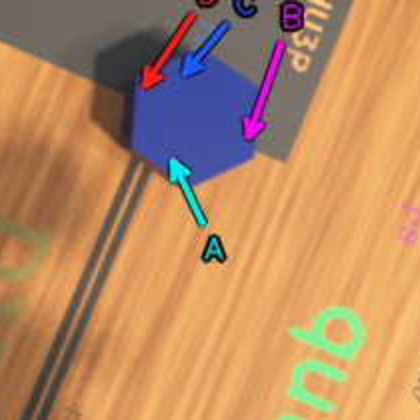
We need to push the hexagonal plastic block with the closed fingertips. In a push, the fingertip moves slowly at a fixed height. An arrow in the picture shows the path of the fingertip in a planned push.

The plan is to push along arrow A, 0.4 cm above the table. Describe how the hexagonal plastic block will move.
It slides, and turns clockwise by about 20° (seen from above).
